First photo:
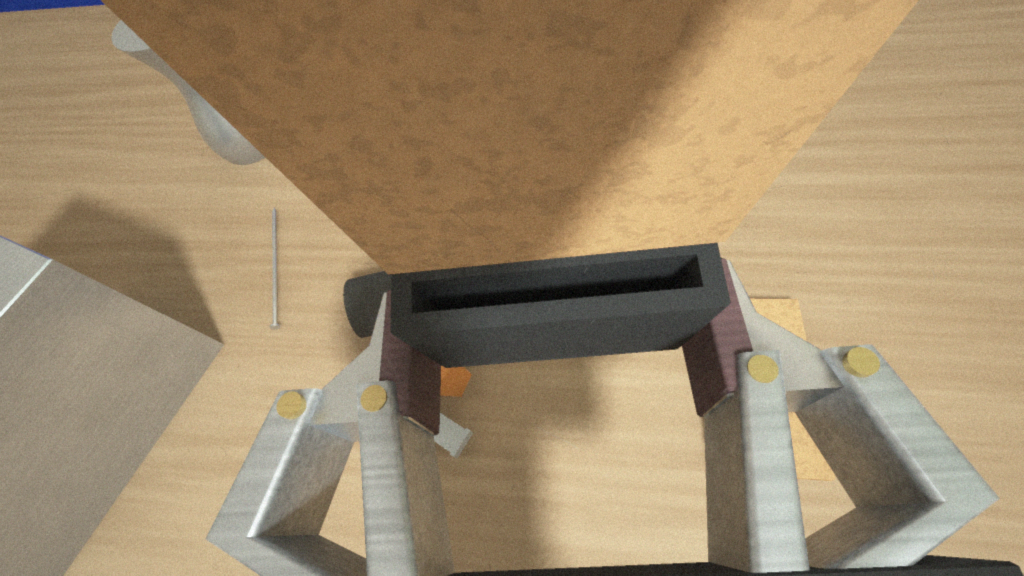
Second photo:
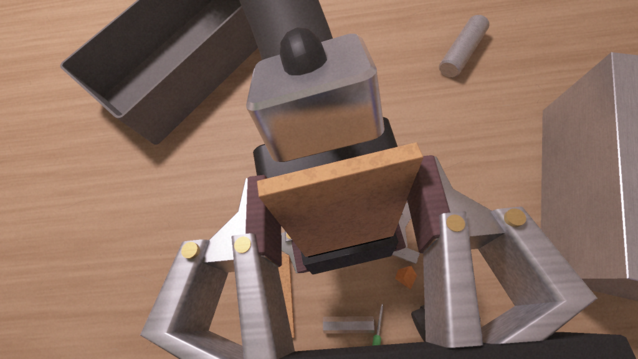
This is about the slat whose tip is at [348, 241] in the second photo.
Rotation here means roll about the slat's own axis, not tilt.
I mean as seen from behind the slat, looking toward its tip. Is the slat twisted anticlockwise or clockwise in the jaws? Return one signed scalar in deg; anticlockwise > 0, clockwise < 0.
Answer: 8
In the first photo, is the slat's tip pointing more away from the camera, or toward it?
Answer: Away
